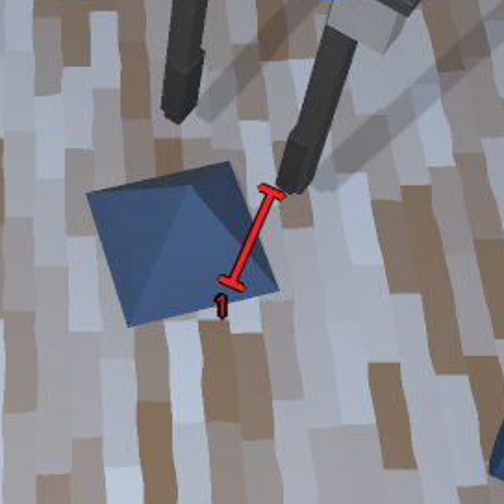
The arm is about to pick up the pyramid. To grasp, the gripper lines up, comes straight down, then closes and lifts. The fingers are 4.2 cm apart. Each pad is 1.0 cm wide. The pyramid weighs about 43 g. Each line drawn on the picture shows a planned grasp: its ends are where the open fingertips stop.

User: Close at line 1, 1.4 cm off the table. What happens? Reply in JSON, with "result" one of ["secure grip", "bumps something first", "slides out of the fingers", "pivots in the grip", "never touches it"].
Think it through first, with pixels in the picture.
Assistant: Open fingertips: (231, 283) and (271, 191)
Way in: clear.
The fingers overlap it by 0.7 cm from their tips.
They meet a corner or a slope.
That's too steep for friction to hold.
Answer: {"result": "slides out of the fingers"}
